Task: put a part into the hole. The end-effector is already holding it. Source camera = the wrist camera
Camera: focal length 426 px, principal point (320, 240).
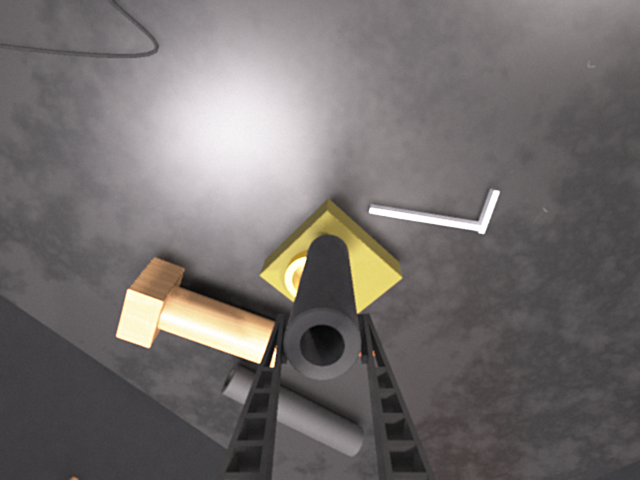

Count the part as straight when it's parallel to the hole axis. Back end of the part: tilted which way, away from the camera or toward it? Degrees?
Toward the camera, 15°
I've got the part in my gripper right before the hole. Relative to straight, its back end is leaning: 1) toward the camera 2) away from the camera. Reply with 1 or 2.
1
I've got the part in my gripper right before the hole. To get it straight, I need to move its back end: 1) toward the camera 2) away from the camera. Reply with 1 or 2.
2
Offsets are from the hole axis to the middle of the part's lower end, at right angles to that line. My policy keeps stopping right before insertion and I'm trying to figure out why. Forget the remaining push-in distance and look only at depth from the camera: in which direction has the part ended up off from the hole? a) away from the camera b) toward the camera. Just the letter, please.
b
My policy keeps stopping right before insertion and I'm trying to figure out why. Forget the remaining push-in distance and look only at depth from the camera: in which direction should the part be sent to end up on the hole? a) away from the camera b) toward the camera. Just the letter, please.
a
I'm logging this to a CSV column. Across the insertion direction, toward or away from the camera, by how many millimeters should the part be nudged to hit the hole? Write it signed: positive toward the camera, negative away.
-21.6
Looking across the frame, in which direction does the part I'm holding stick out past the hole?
To the right.
